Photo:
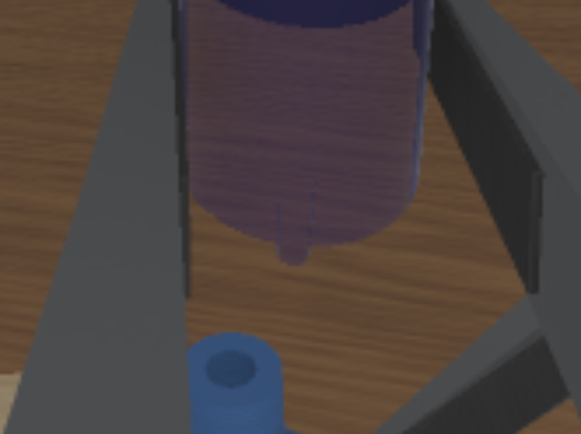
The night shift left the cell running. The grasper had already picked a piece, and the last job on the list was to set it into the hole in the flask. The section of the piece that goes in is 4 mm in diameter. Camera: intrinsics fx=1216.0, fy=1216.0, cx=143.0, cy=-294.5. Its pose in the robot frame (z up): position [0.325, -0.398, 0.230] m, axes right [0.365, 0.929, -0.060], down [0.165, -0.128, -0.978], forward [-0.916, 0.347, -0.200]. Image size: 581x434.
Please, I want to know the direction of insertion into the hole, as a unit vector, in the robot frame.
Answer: [0.00, 0.00, -1.00]

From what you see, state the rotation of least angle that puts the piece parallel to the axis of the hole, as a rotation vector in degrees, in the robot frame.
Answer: [0, -8, 0]

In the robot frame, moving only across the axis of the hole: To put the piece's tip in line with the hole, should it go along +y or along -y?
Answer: -y

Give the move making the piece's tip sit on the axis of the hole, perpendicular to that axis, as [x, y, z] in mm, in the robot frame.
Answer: [-0.2, -7.4, 0.0]

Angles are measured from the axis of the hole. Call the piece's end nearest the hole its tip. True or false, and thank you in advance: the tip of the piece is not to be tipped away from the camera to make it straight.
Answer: True

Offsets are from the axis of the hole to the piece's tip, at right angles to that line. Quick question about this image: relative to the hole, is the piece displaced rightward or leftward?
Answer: It's displaced rightward.

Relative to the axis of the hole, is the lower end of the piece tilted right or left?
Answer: Left

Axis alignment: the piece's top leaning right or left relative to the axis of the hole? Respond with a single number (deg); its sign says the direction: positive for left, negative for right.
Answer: -3.5

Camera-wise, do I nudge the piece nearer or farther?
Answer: nearer
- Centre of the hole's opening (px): (230, 368)
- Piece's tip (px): (292, 253)
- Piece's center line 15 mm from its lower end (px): (298, 131)
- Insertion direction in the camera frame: [0.06, 0.98, 0.20]
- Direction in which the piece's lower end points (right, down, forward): [0.01, 0.94, 0.33]
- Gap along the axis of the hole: 10.8 mm
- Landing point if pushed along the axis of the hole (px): (296, 347)
